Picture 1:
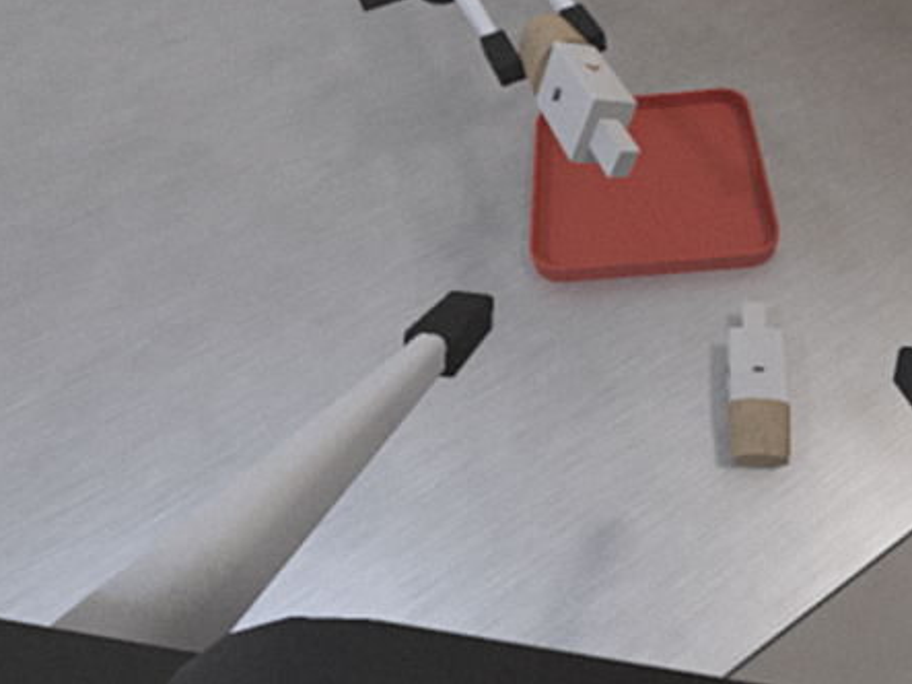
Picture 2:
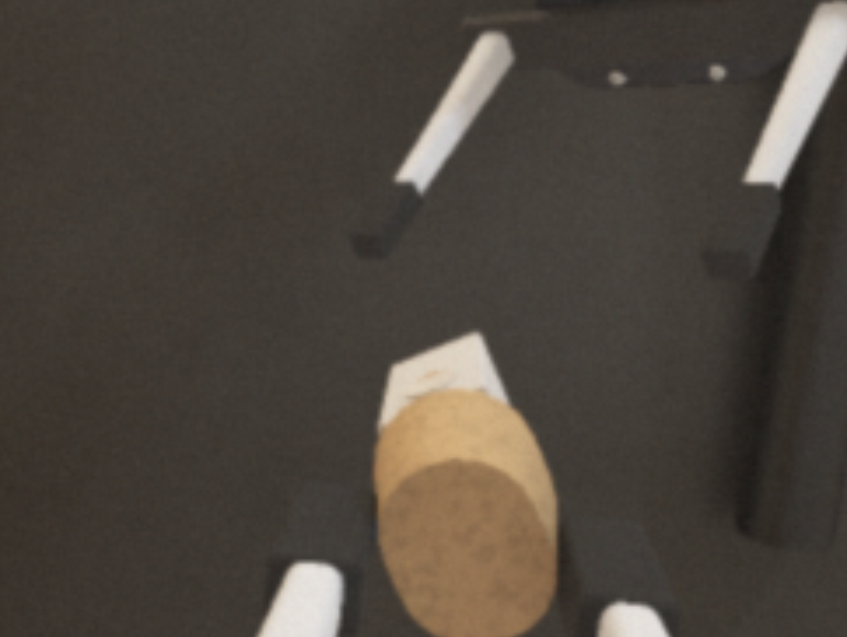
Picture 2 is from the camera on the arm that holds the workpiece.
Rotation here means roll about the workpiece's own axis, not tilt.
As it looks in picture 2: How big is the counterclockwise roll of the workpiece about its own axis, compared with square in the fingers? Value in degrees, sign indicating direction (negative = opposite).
29
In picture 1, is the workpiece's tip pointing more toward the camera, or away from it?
Toward
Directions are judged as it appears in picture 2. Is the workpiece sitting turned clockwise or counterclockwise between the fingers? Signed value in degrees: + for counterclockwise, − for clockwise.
29
